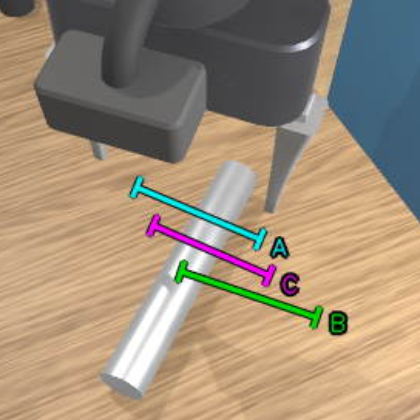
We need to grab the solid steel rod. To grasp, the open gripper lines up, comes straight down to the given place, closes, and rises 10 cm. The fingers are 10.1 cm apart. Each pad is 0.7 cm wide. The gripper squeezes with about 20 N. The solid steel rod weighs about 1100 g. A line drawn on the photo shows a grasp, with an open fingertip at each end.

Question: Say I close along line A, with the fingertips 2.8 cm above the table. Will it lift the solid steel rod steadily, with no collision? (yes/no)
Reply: no
